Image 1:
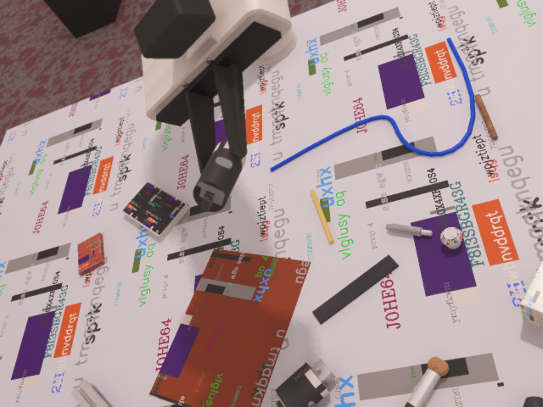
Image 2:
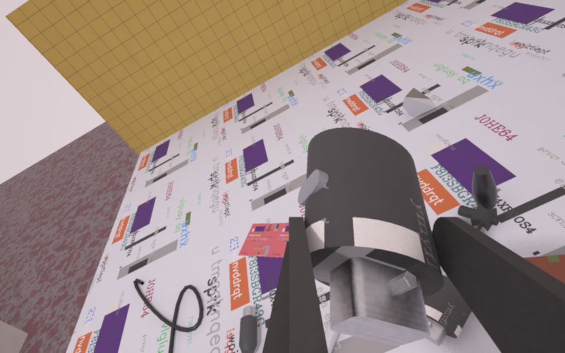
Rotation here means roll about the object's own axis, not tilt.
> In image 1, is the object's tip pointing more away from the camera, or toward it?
toward
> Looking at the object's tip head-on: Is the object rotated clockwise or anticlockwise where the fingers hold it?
anticlockwise
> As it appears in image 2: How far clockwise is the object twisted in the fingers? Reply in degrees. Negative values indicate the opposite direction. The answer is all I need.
25
